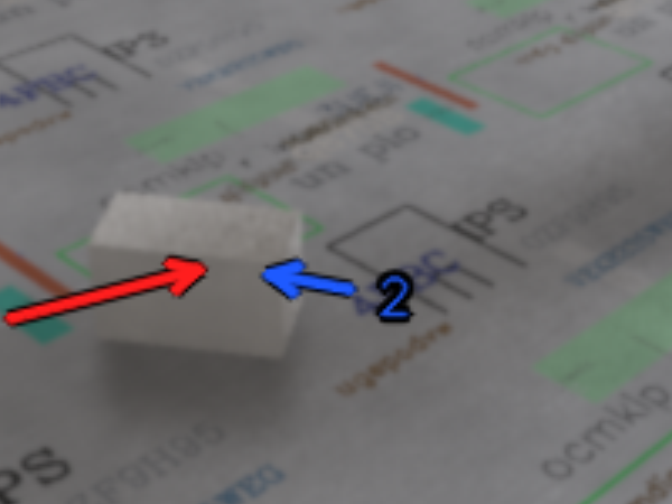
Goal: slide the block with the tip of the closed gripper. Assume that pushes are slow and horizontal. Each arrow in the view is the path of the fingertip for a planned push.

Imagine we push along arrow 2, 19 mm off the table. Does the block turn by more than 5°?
No
